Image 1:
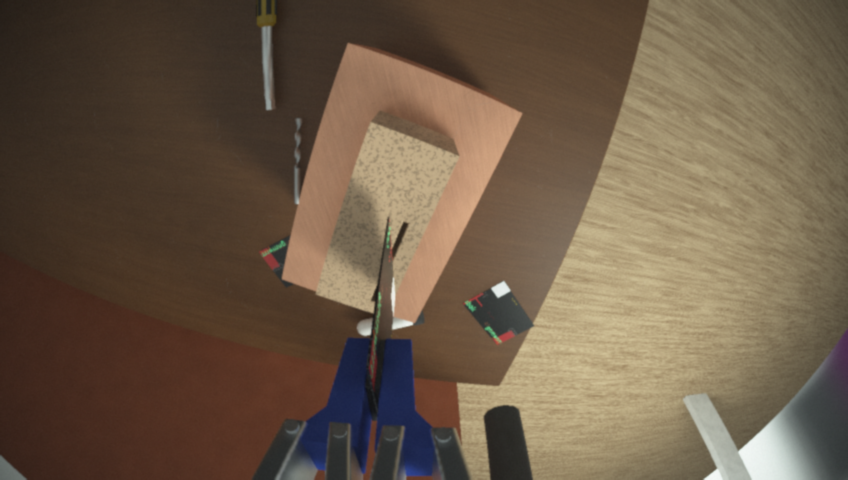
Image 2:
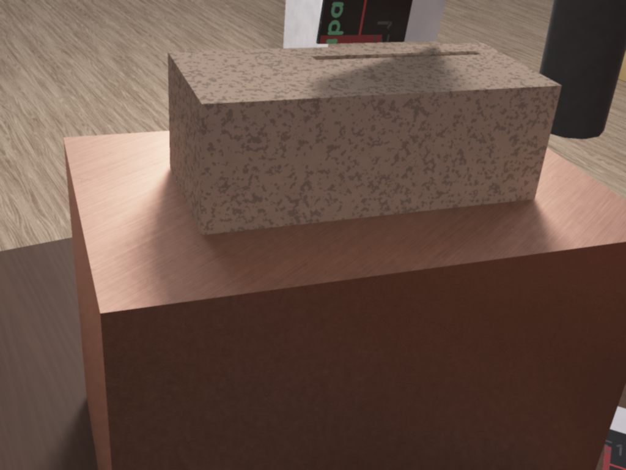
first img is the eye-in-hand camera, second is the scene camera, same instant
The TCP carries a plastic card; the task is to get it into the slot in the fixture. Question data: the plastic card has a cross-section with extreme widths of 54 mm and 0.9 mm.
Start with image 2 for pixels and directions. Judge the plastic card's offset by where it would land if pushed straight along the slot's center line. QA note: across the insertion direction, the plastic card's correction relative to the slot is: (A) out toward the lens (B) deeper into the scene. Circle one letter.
B

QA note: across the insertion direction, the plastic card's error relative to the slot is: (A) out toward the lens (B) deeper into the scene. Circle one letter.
A

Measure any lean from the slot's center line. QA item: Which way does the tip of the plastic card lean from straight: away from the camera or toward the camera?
The tip leans 5° toward the camera.

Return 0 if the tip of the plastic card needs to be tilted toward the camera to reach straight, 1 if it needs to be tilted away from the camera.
1

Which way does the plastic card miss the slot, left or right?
left

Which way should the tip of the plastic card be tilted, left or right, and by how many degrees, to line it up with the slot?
Right, 4 degrees

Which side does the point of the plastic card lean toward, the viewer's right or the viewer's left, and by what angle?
The viewer's left, 4°

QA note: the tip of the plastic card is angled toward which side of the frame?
Left
